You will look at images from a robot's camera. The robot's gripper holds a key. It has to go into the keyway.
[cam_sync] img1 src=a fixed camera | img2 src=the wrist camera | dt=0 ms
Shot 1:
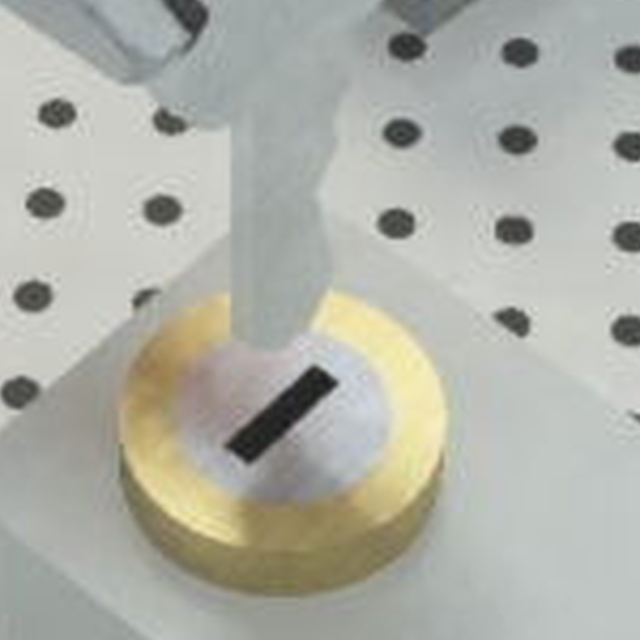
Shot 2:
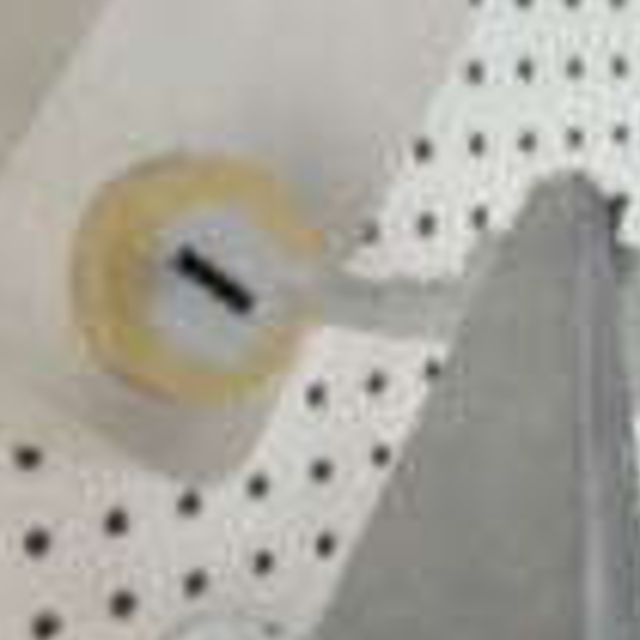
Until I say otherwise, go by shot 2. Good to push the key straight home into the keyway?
Yes. It's lined up and straight, so slide it straight in.
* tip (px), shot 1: (286, 329)
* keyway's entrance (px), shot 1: (282, 414)
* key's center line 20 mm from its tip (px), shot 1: (290, 132)
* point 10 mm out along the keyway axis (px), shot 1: (284, 324)
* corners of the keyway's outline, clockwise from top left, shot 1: (221, 446), (314, 362), (342, 383), (249, 467)
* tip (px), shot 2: (285, 288)
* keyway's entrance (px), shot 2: (214, 281)
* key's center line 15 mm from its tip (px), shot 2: (406, 305)
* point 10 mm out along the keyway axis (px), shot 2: (287, 291)
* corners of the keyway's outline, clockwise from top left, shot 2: (183, 241), (256, 296), (244, 320), (170, 266)
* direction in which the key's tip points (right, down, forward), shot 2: [-0.79, -0.13, 0.60]
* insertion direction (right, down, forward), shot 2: [-0.79, -0.13, 0.60]
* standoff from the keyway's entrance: 10 mm
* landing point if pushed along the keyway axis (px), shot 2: (215, 279)
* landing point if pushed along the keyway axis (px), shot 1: (284, 416)
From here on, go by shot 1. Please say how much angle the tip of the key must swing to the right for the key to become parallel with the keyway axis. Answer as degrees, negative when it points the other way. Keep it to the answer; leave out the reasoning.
-0.1
